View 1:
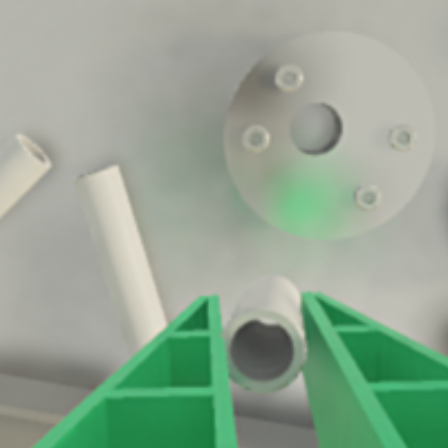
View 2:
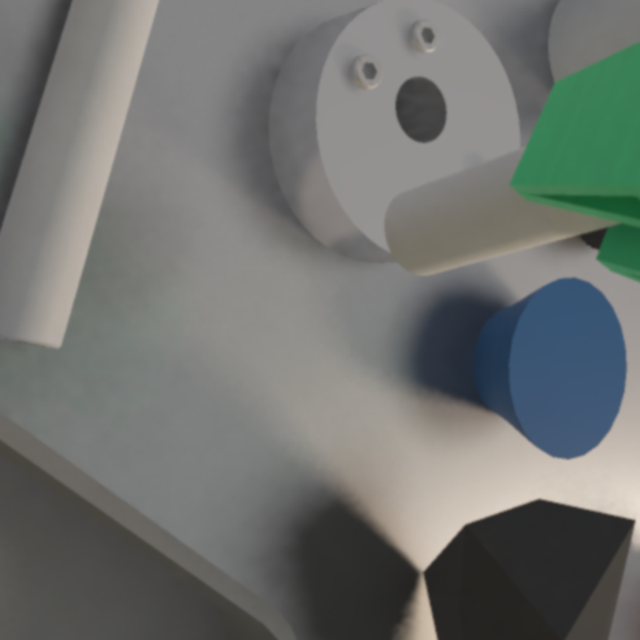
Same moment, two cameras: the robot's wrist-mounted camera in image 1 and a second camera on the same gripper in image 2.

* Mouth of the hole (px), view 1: (316, 129)
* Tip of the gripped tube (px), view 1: (271, 303)
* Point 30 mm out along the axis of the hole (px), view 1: (331, 136)
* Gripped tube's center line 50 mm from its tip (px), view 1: (263, 340)
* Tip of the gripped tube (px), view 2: (418, 232)
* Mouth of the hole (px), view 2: (421, 109)
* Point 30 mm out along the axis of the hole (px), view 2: (541, 85)
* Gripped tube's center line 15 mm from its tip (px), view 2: (494, 208)
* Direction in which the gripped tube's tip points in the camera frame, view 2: [-0.67, 0.28, 0.69]
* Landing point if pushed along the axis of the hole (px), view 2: (294, 239)
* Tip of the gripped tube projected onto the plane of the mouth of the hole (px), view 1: (265, 270)
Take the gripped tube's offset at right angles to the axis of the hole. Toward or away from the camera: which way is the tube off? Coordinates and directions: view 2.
Toward the camera
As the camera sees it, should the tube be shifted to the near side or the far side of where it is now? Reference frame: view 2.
the far side
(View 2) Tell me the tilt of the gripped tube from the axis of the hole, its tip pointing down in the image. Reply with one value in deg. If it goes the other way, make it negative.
9
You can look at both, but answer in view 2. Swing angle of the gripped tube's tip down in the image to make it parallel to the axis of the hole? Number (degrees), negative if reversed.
-9
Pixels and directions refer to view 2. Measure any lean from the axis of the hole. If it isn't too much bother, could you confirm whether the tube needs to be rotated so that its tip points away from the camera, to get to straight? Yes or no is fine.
Yes
